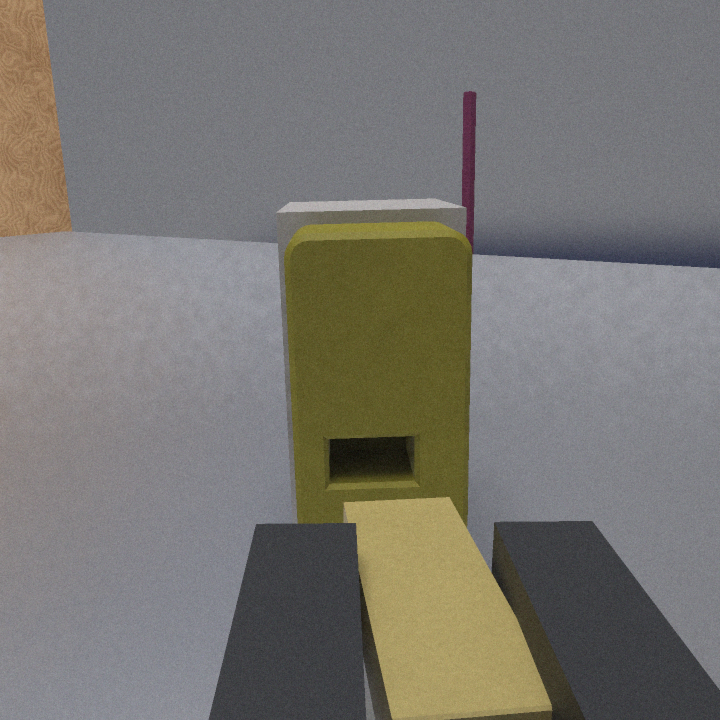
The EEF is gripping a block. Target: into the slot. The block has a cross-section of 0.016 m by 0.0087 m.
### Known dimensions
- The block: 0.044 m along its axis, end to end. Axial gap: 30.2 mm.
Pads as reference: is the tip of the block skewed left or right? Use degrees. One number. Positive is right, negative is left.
-5

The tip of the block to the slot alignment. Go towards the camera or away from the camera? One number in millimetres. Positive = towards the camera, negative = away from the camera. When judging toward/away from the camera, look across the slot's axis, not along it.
-2

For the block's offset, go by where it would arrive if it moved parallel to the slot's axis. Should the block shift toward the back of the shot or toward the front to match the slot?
Toward the back

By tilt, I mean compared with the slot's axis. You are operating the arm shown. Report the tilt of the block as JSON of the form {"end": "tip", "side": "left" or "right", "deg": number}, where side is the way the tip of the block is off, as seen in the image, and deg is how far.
{"end": "tip", "side": "left", "deg": 5}

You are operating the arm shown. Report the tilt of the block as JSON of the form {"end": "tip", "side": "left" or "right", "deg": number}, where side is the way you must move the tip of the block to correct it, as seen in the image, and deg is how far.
{"end": "tip", "side": "right", "deg": 5}

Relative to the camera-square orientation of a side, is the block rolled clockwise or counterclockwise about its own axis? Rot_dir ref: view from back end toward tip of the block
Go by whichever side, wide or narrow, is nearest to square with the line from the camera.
clockwise

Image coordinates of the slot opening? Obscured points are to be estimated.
(372, 461)

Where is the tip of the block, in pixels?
(396, 525)

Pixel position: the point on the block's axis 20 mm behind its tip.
(423, 602)

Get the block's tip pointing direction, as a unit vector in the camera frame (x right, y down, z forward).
[-0.12, -0.25, 0.96]

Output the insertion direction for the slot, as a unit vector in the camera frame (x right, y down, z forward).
[-0.04, -0.26, 0.96]

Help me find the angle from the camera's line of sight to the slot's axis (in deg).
24

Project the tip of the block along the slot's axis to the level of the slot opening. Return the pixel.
(382, 448)

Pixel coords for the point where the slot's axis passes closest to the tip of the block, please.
(382, 541)
